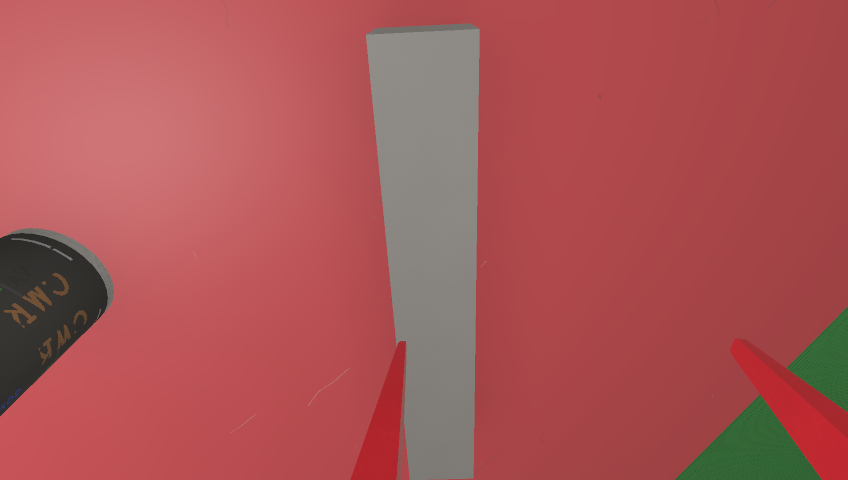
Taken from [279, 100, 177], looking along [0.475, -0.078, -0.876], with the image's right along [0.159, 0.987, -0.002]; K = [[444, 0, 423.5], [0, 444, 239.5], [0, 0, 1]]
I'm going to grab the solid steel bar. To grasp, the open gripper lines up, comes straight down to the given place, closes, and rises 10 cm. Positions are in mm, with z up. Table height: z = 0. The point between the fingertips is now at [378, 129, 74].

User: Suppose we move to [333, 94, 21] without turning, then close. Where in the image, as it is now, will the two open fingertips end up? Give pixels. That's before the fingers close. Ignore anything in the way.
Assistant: [295, 166] and [565, 163]

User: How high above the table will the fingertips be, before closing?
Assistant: 21 mm

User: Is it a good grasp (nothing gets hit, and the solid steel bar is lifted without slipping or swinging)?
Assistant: No.
